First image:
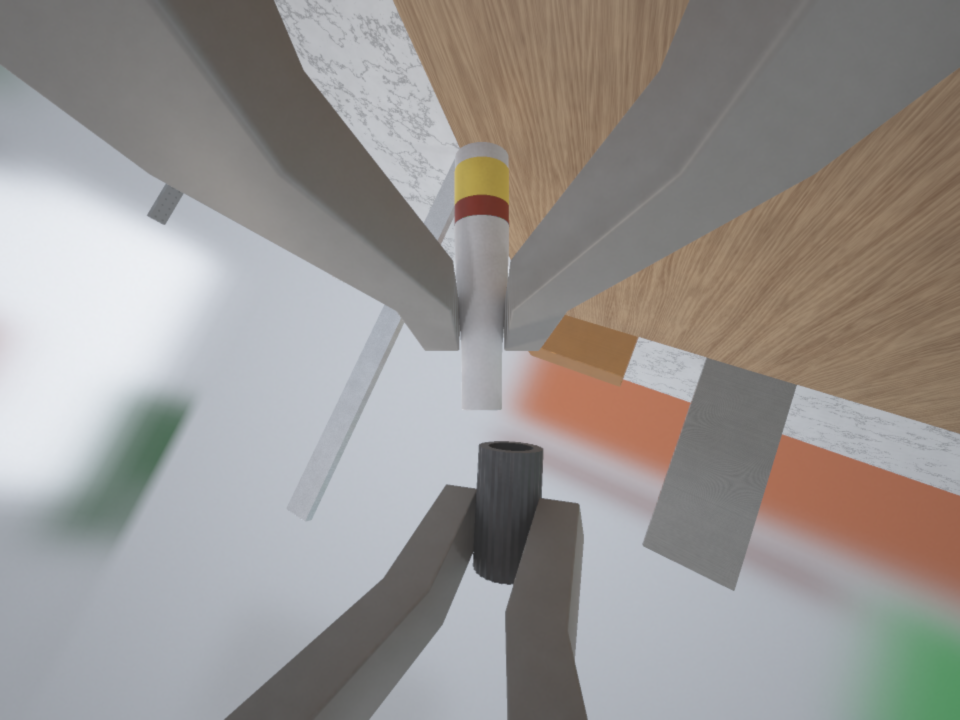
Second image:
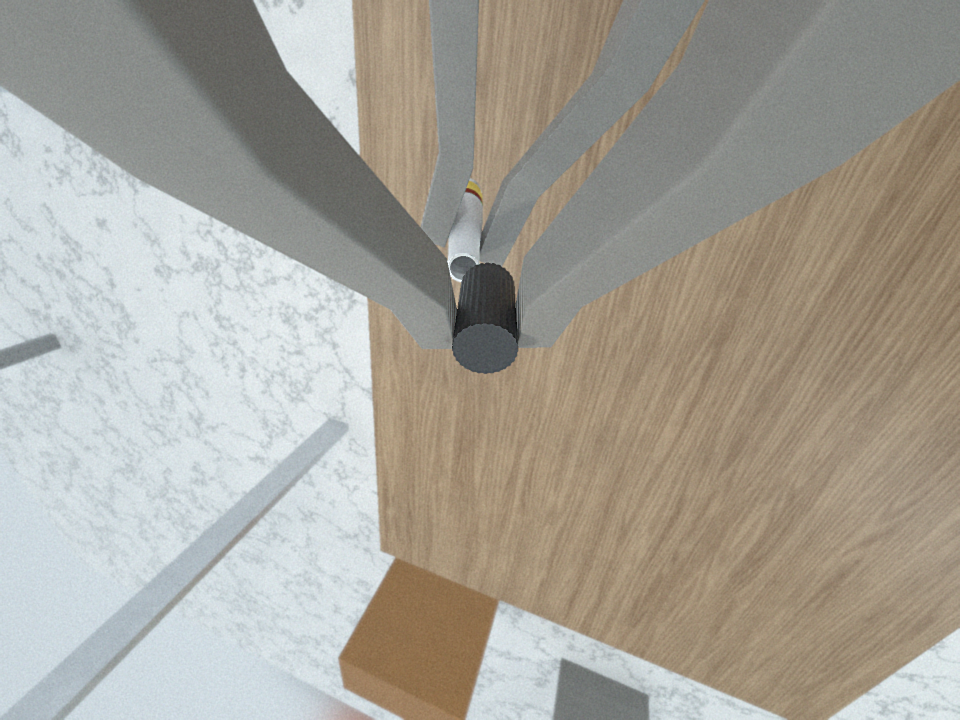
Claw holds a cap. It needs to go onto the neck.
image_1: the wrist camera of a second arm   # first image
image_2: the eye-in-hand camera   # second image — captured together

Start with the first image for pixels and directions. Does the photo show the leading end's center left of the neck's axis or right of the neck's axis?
right
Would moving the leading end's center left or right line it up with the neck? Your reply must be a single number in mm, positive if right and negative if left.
-7.5
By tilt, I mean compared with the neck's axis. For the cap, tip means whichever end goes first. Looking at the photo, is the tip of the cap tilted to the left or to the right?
To the right.
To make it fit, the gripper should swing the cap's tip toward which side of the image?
Left
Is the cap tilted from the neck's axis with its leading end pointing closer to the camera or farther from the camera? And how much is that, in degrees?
closer, 1°
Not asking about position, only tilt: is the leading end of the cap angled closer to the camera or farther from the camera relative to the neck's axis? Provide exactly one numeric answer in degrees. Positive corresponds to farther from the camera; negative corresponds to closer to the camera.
-1
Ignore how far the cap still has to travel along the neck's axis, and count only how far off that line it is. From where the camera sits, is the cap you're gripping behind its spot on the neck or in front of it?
In front
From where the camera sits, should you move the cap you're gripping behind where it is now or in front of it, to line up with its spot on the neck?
Behind
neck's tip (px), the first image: (481, 409)
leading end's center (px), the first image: (510, 446)
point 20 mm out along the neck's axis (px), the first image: (481, 488)
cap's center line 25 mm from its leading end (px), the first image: (506, 548)
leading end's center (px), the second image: (487, 286)
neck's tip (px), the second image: (463, 268)
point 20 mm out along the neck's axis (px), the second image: (462, 303)
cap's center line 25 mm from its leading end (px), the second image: (485, 338)
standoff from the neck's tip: 9.2 mm
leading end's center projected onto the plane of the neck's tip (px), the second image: (486, 271)
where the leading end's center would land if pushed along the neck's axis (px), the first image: (510, 409)
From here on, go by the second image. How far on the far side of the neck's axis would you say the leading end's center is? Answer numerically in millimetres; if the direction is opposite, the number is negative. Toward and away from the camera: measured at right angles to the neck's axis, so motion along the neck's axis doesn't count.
1.4
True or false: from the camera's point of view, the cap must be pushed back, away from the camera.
False
